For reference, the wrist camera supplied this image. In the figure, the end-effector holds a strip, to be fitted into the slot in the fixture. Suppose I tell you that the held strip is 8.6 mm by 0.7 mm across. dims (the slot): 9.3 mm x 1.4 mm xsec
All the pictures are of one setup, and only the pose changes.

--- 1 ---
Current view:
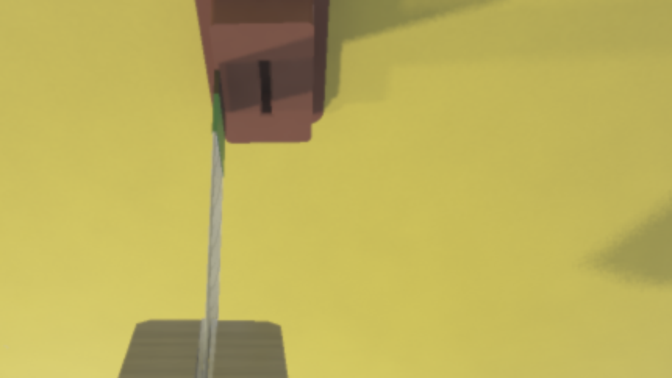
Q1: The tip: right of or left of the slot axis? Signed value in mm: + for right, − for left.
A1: -6

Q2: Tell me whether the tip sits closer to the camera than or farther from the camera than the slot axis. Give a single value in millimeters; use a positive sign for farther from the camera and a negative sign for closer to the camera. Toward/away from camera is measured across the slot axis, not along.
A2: 1

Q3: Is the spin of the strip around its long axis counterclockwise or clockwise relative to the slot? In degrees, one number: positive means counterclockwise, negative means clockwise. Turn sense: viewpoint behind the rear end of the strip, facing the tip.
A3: 0

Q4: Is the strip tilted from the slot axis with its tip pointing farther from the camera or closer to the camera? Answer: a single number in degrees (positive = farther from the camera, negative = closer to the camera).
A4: 0

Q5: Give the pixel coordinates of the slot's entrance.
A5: (265,89)

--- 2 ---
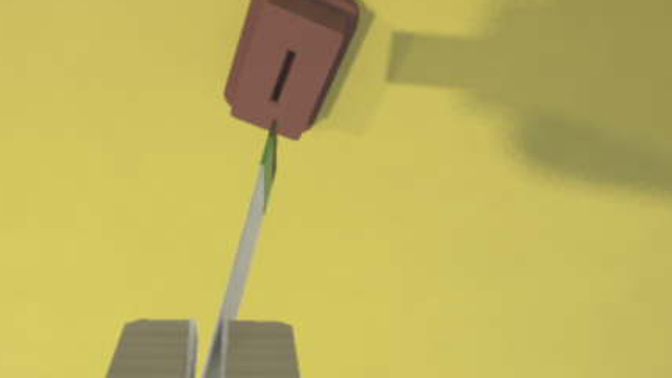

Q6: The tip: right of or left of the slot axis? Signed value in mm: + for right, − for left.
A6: 1

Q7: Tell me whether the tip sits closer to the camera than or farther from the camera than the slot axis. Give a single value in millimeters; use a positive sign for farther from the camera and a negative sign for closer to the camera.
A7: -1

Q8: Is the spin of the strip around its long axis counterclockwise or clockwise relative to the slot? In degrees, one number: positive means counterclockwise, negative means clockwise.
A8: 17

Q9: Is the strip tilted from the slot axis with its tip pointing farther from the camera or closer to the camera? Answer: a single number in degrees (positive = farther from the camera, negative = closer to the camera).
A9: 0

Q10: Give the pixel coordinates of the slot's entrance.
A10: (283,78)
